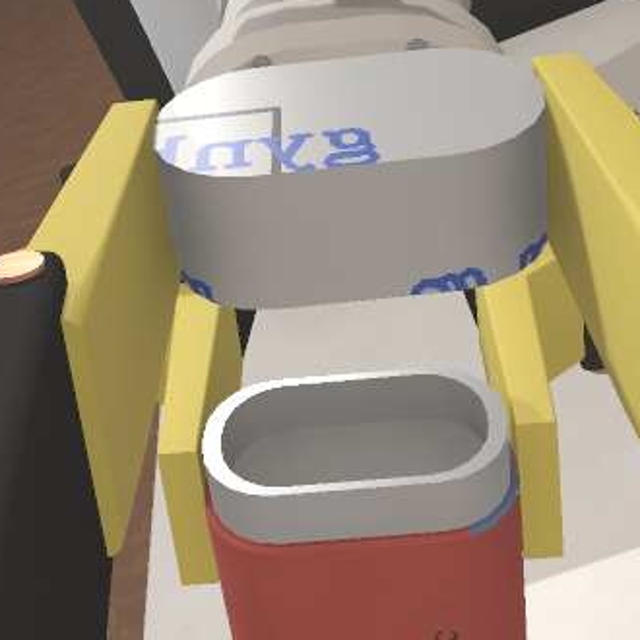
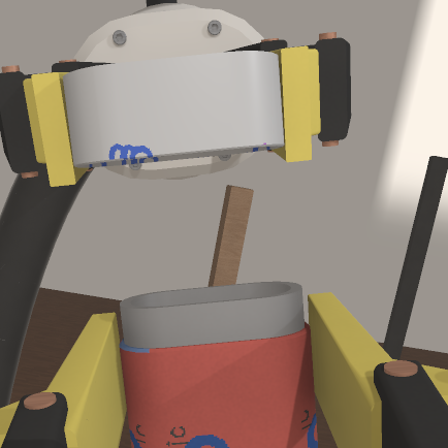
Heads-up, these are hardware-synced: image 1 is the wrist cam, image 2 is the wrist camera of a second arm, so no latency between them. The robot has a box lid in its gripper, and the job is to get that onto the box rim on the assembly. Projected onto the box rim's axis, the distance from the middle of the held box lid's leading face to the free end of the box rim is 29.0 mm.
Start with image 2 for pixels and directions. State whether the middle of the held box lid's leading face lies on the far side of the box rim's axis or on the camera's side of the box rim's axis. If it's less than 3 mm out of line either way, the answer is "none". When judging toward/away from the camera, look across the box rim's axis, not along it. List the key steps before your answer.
Image 2: leading end at [179, 157], box rim at [210, 294]
Image 1: leading end at [361, 236], box rim at [353, 427]
Let g be the gap along the axis, d the offset away from image 2's camera, and s the offset to the right in image 2
s ≈ -3.8 mm
In image 2 it looks 28.6 mm out along the axis: 0.99 g + 0.17 d = 28.6
In image 1 it looks 21.2 mm out along the axis: 0.73 g - 0.68 d + 0.03 s = 21.2
Solving: g = 28.9 mm, d = -0.3 mm
=> none
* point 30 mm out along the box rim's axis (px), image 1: [328, 233]
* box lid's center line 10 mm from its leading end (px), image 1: [352, 163]
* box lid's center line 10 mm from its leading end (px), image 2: [174, 106]
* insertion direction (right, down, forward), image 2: [0.10, 0.98, 0.18]
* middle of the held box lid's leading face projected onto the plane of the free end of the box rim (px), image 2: [192, 295]
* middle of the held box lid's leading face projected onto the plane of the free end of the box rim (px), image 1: [382, 424]

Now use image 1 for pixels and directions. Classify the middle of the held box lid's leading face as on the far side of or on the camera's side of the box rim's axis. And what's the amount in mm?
0.0 mm
